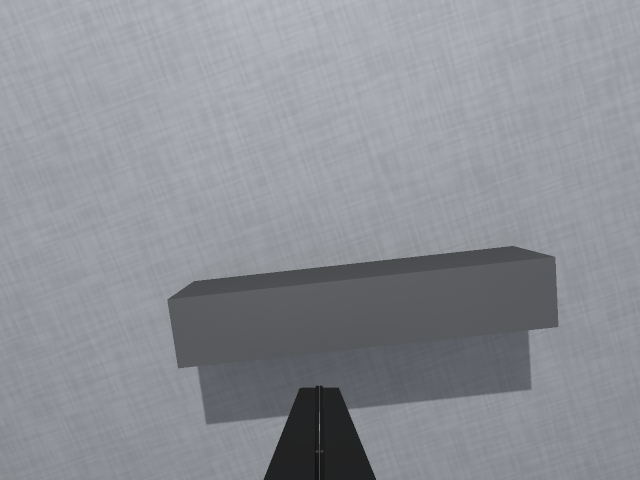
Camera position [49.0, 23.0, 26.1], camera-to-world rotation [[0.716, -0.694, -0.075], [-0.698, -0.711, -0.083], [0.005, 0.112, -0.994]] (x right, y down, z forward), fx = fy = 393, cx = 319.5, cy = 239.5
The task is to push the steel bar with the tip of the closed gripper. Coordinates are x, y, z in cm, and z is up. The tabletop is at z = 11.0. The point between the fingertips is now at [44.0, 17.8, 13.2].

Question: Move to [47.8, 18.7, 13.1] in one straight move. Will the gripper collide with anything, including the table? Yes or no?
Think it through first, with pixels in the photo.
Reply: Path of the gripper's tip: [319, 402] to [382, 308]
Height above the table: 2.2 cm to 2.1 cm
After 1.7 cm, a finger hits the steel bar at [326, 350].
Answer: Yes
